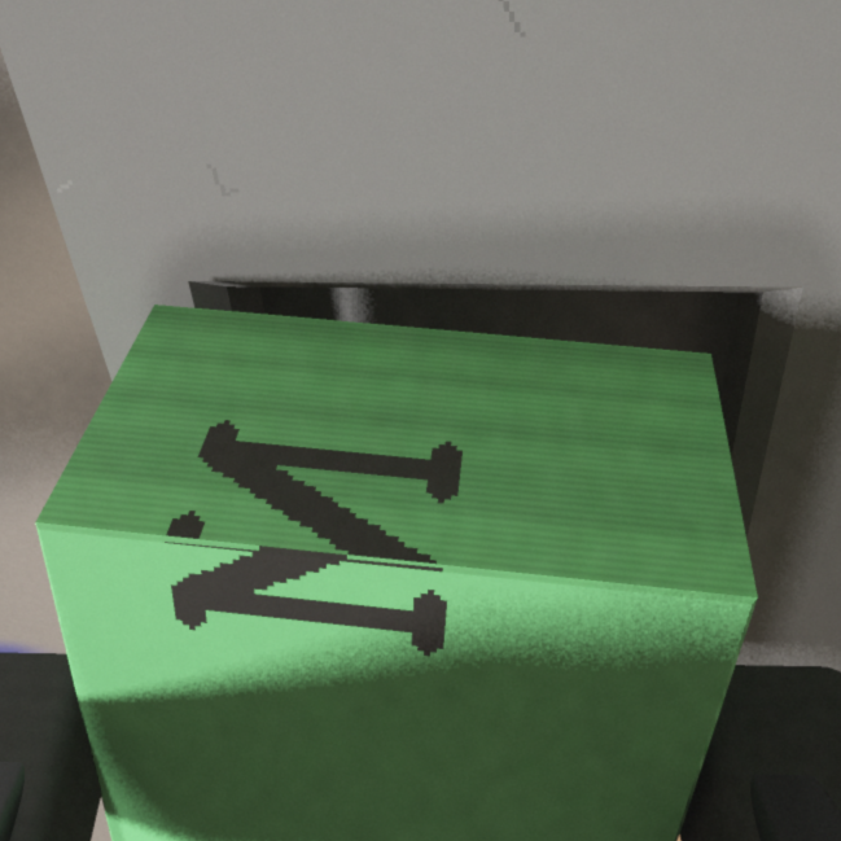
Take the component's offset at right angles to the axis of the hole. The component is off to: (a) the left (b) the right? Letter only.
a
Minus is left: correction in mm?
5.4 mm
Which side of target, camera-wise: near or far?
Near.
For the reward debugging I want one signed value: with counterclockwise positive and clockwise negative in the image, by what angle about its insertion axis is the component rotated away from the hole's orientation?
-5°
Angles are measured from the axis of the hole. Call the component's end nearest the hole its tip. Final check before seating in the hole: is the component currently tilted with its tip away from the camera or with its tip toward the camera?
It is tilted with its tip 6° away from the camera.
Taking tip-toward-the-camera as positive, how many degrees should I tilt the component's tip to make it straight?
6 degrees
